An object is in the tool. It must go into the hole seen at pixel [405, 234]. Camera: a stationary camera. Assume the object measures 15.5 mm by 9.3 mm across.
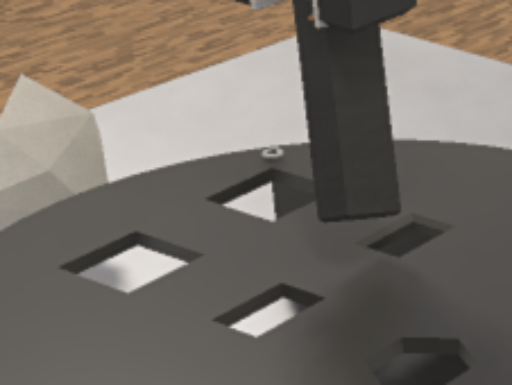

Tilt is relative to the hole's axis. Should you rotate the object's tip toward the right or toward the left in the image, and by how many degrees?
Toward the left, 2.1°
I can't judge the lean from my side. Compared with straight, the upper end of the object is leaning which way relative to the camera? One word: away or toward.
away
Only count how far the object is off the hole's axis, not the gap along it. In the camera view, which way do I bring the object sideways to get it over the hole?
To the right
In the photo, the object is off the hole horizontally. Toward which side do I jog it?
The right side
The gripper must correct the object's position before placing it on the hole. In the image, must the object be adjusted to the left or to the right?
To the right
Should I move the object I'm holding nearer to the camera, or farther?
I should move it farther.
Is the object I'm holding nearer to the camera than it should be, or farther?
It's nearer than it should be.
